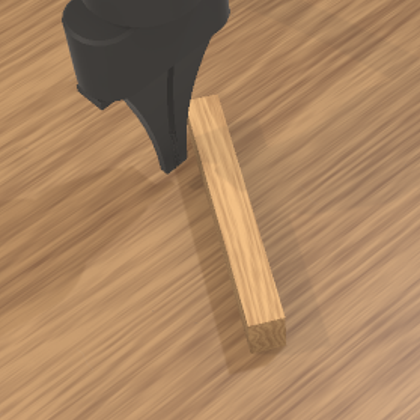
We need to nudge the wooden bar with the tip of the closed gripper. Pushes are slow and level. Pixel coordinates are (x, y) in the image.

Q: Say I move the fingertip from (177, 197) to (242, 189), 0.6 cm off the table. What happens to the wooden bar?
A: It slides, and turns clockwise by about 20° (seen from above).
